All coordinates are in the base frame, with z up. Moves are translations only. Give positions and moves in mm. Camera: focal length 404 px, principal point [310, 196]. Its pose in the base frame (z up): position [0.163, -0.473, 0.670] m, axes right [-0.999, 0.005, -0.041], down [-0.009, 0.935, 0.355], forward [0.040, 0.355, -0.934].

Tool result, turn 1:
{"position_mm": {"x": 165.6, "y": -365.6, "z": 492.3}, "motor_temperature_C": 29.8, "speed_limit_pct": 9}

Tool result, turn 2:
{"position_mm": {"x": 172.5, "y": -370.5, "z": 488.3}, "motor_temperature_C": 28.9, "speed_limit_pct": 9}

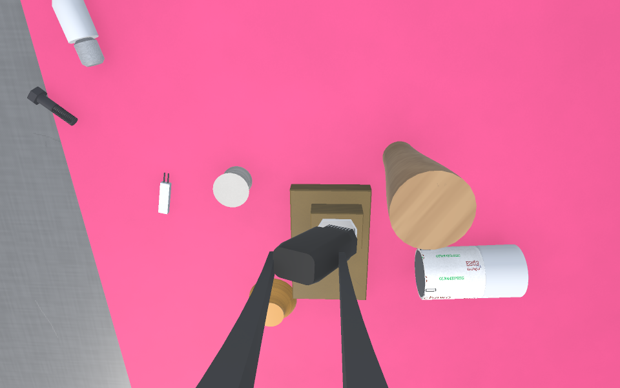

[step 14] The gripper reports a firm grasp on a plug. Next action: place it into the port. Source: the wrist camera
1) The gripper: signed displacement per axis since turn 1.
{"x": 6.9, "y": -4.9, "z": -4.0}

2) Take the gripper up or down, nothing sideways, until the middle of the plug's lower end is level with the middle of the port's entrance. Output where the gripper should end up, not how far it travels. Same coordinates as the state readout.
{"x": 172.5, "y": -370.5, "z": 480.7}
